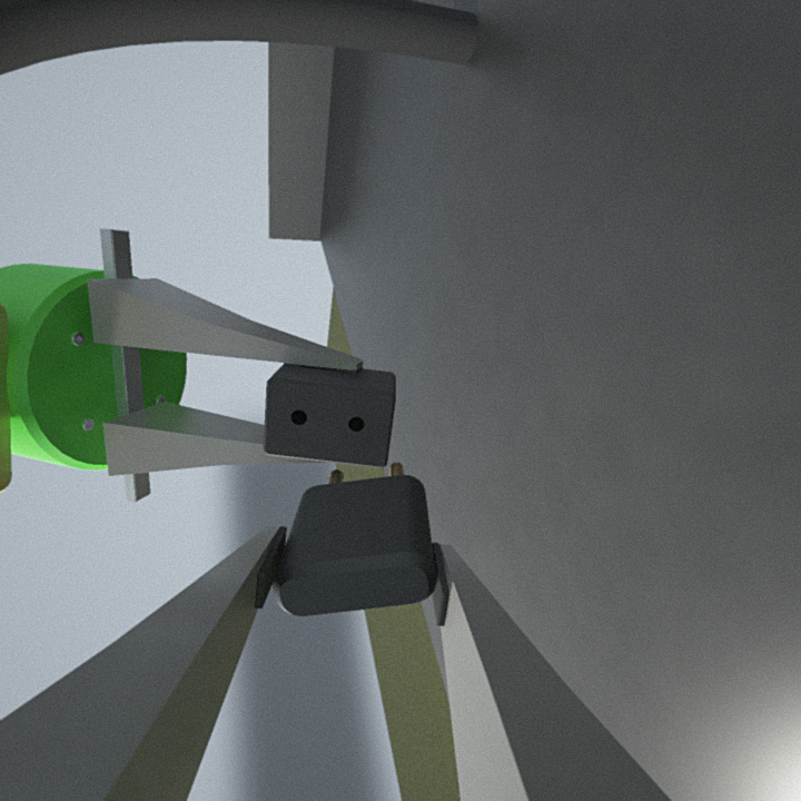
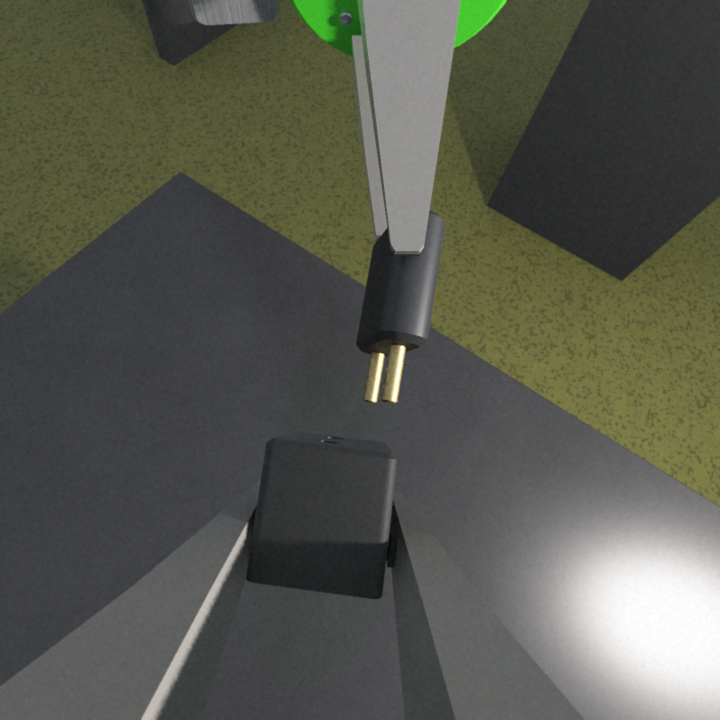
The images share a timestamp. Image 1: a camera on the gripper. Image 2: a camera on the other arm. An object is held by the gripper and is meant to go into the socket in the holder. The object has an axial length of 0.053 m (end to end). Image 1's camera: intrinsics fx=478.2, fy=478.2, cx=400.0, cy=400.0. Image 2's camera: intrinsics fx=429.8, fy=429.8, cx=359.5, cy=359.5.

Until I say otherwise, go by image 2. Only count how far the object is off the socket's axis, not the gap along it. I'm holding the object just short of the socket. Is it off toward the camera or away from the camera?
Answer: It's off away from the camera.
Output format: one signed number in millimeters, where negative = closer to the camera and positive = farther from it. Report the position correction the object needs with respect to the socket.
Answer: -14.5
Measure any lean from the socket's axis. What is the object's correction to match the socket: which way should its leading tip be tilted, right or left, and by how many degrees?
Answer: Right, 3 degrees
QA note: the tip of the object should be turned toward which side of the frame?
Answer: Right
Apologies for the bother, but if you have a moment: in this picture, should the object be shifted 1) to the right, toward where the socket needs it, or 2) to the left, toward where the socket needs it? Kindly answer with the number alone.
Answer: 2
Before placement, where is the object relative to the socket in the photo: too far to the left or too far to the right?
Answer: It's too far to the right.
